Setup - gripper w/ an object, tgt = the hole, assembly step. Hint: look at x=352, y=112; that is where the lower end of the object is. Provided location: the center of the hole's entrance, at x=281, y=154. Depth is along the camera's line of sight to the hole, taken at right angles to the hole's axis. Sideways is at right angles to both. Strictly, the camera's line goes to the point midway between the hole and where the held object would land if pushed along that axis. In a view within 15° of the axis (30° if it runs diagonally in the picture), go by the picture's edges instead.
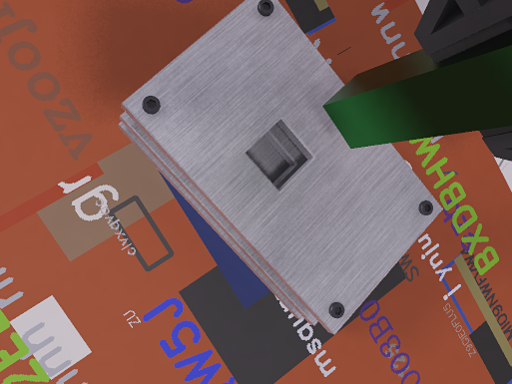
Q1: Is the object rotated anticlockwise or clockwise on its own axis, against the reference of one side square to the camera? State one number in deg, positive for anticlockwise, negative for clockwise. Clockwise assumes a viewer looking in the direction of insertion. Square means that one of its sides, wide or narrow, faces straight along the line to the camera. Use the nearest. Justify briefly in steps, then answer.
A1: Across its tip, its midline runs from x=339, y=92 to x=364, y=130
Square to the camera, that would run from x=347, y=88 to x=357, y=135
So it's rolled about 24° anticlockwise
Answer: 24

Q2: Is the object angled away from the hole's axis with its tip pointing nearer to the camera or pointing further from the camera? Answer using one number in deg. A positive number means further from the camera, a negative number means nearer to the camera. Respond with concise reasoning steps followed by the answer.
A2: Tip at x=352, y=112
30 mm back along its center line: x=443, y=87
If it were straight, that would be at x=432, y=73
The difference has a component of 5.6 px further from the camera
At about 4.1 px/mm, that's 5.6 / 4.1 = 1.4 mm
Its back end leans asin(1.4 / 30) = 3° that way, so its tip points nearer to the camera
Answer: -3

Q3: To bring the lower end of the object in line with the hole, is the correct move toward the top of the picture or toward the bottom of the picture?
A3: Down

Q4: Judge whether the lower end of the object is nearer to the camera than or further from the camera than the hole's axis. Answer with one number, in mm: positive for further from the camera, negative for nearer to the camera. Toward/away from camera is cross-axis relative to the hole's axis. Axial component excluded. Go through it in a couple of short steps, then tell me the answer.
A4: Tip at x=352, y=112, hole at x=281, y=154
Gap along the axis ≈ 21.8 mm
Pushed straight in, it lands at x=314, y=130
Its miss has a component of 40.7 px further from the camera
Scale that way ≈ 3.0 px/mm
Offset = 40.7 / 3.0 = 13.6 mm
Answer: 13.6

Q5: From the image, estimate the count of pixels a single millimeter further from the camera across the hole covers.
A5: 3.1
